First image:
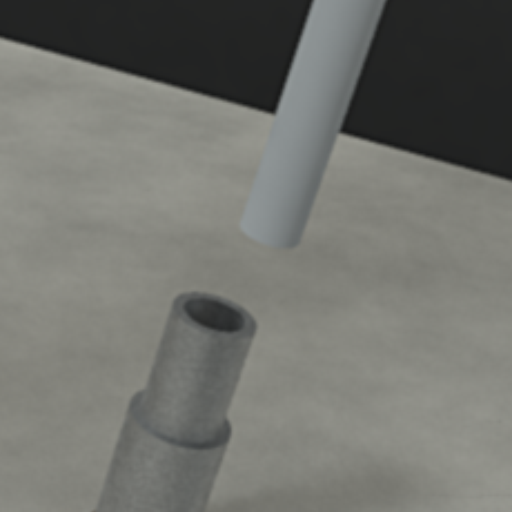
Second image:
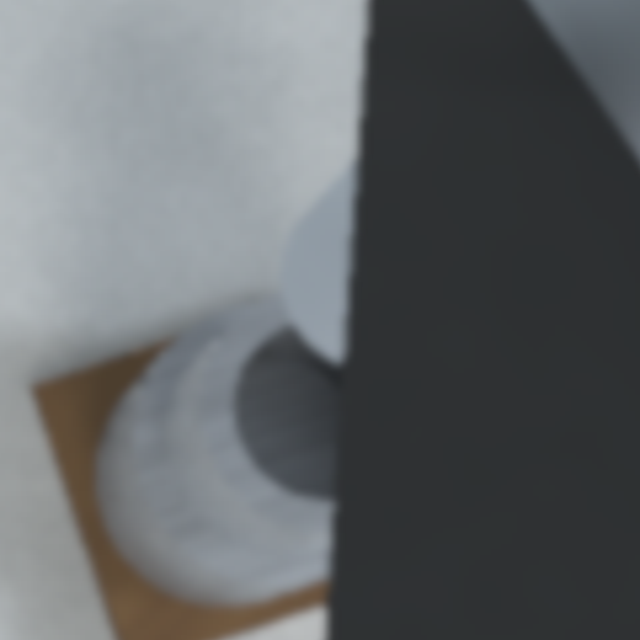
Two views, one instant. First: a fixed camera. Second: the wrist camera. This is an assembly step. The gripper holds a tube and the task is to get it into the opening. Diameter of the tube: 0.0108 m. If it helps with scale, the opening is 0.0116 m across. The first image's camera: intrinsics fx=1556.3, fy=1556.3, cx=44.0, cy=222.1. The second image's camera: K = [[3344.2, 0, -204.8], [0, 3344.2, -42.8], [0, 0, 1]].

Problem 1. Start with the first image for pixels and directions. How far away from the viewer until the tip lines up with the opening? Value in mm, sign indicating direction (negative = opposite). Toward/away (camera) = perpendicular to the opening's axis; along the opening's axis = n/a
+3.1

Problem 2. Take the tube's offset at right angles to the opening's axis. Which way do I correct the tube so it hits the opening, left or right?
left

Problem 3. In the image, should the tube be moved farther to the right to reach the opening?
No

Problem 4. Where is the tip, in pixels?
[269, 232]

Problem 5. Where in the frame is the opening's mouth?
[214, 315]

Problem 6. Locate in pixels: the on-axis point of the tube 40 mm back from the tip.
[343, 17]

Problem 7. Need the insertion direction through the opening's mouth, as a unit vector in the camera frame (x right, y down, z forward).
[-0.24, 0.87, 0.43]

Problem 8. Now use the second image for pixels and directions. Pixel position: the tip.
[373, 277]

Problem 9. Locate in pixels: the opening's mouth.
[323, 409]

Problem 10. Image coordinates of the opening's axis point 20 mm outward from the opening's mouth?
[376, 372]

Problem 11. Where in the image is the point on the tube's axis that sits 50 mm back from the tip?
[565, 114]

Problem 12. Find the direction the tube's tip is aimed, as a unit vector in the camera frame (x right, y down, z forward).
[0.00, 0.24, 0.97]

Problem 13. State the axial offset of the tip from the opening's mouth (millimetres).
20.1 mm

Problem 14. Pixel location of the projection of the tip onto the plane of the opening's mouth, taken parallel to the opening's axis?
[320, 322]

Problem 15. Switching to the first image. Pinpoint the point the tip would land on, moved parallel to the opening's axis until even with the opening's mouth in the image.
[236, 330]

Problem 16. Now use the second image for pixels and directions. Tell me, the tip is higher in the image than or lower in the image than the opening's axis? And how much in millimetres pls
higher, 5.5 mm

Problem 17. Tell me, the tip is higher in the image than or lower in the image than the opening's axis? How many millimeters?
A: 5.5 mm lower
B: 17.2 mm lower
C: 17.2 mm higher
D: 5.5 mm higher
D
